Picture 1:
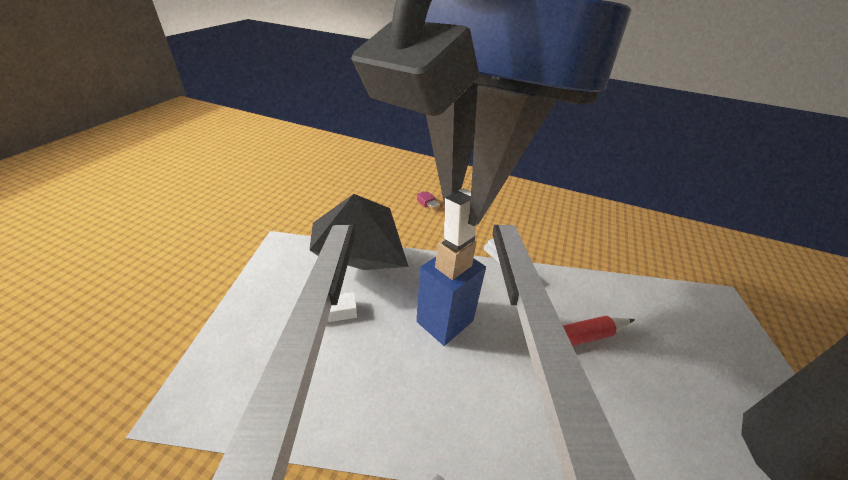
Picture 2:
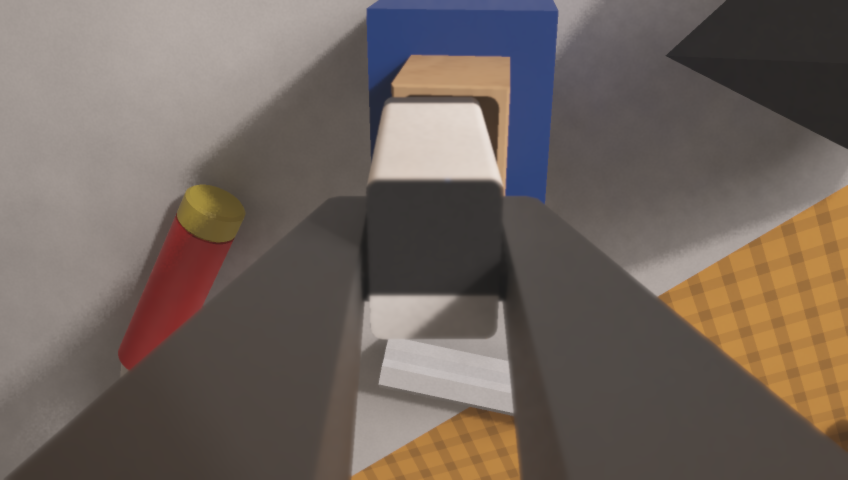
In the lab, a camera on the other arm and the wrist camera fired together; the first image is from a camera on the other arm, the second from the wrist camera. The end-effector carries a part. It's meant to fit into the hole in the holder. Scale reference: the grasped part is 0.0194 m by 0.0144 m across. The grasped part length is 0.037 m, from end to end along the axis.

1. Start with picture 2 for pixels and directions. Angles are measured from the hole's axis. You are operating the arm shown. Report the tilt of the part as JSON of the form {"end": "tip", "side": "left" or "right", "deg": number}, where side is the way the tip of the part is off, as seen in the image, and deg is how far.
{"end": "tip", "side": "left", "deg": 6}
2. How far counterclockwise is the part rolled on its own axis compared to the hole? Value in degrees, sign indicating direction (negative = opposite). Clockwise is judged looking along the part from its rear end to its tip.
0
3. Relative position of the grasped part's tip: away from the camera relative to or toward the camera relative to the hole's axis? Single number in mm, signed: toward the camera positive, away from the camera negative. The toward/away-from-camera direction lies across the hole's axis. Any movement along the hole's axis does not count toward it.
+0.2
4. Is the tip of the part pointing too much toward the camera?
No
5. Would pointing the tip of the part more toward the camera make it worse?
No
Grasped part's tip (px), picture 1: (459, 241)
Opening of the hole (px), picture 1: (457, 242)
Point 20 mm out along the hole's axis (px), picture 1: (460, 220)
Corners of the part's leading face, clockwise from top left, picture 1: (443, 242), (461, 231), (475, 239), (458, 251)
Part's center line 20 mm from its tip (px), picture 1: (460, 218)
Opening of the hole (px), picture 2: (449, 158)
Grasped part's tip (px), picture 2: (431, 159)
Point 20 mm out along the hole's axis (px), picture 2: (438, 203)
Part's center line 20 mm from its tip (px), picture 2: (432, 205)
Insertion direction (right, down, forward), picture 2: [0.11, -0.40, 0.91]
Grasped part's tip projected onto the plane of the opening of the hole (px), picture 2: (433, 152)
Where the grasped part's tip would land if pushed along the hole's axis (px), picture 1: (459, 244)
